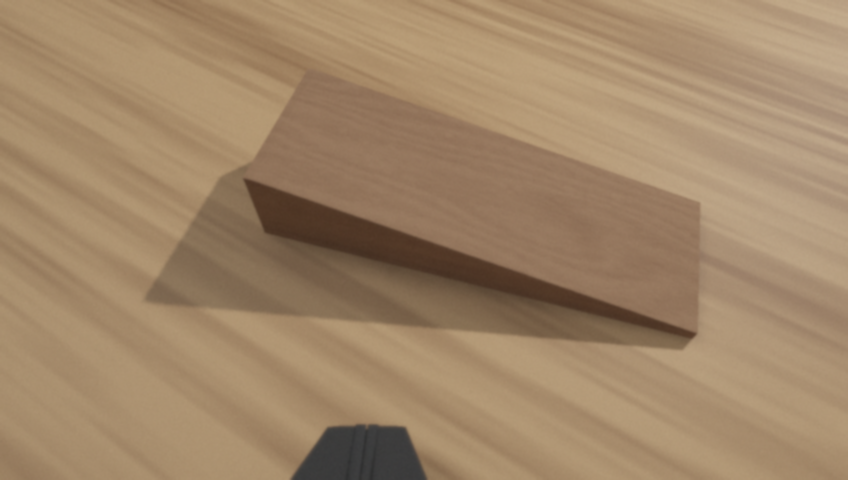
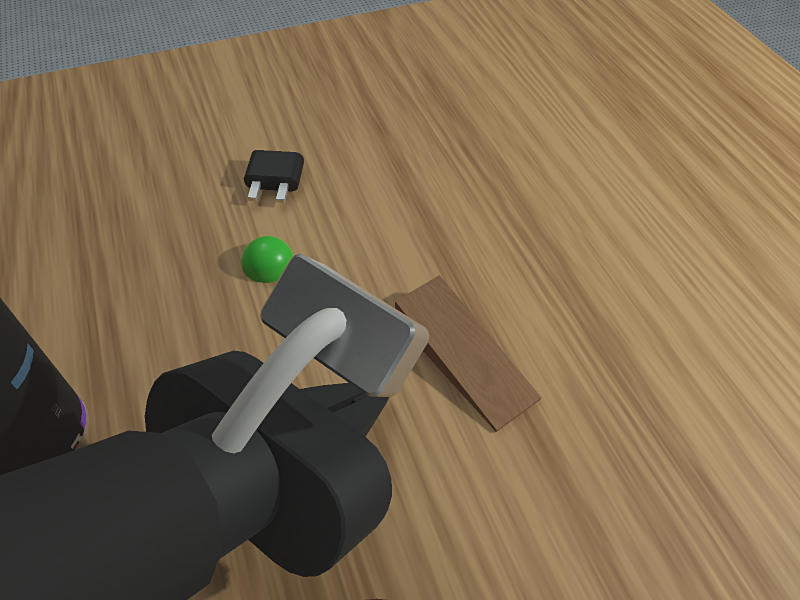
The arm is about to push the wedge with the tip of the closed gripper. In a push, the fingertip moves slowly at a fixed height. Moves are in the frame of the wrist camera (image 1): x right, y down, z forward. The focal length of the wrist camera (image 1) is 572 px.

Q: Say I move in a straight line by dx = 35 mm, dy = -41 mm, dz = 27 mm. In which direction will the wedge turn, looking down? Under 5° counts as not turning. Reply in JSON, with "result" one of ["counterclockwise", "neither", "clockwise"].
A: {"result": "counterclockwise"}

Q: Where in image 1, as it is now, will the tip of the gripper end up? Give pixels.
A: (525, 225)

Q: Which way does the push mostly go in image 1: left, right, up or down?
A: up

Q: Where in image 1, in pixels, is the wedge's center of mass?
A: (434, 191)

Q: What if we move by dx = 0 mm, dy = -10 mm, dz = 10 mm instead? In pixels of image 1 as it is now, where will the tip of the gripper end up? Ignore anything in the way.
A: (372, 372)
